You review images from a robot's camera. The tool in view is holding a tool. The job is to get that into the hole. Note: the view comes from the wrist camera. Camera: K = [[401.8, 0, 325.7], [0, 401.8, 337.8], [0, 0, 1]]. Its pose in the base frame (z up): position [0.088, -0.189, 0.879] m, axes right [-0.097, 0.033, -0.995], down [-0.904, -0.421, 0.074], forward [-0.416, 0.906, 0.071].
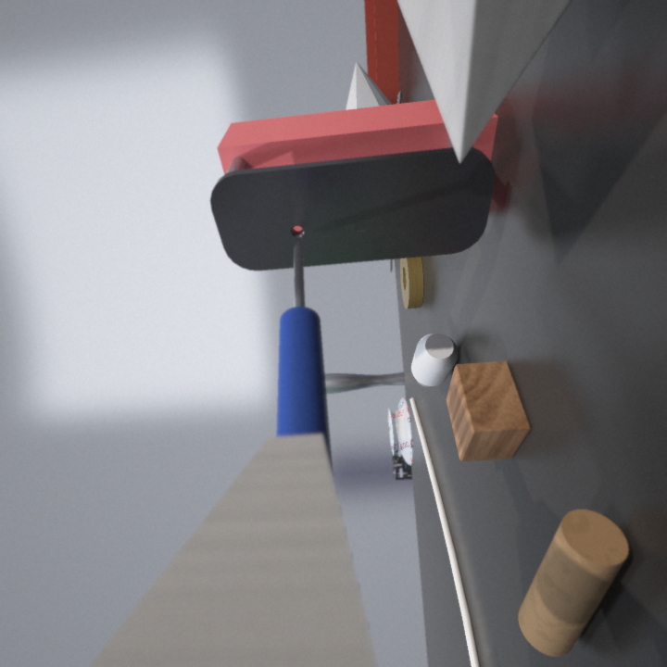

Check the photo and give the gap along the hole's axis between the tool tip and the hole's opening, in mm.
3.8 mm
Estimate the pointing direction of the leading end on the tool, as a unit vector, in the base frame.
[0.34, 0.94, 0.06]
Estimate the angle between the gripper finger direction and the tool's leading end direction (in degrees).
3.8°
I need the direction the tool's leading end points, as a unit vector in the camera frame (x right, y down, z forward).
[-0.06, -0.70, 0.71]
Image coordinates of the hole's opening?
[297, 231]
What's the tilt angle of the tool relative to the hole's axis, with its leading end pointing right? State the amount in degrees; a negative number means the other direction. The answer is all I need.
-3.8
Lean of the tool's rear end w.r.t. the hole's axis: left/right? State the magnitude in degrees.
right, 3.8°
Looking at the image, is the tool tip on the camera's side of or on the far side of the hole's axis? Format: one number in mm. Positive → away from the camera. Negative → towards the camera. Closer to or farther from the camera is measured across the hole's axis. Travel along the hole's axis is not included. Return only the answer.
1.5
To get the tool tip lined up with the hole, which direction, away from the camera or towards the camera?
towards
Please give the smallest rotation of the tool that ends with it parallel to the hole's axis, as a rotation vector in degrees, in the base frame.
[-3, 1, 1]
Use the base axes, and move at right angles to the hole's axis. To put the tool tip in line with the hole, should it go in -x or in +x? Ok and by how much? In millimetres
+x, 1.4 mm
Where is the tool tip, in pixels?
[298, 242]
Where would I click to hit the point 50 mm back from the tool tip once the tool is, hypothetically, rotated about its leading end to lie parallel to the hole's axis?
[285, 367]
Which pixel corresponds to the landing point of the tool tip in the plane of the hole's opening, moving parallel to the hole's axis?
[298, 236]
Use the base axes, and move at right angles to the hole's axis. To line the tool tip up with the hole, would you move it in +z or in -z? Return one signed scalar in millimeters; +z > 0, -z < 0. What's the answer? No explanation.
0.1
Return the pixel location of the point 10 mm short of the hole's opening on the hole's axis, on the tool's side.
[295, 249]
